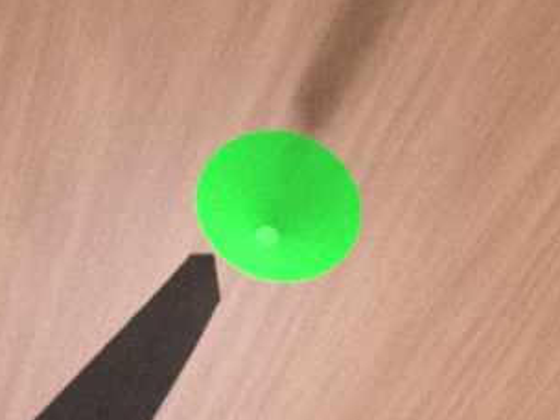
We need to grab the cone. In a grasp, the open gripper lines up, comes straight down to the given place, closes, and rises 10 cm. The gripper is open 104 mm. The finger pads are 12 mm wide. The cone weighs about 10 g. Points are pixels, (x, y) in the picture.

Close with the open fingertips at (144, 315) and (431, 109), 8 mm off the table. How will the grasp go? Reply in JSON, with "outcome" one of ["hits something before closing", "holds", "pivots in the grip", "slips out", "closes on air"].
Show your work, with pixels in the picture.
Way in: clear.
The fingers overlap it by 9 mm from their tips.
They meet a corner or a slope.
That's too steep for friction to hold.
Answer: {"outcome": "slips out"}
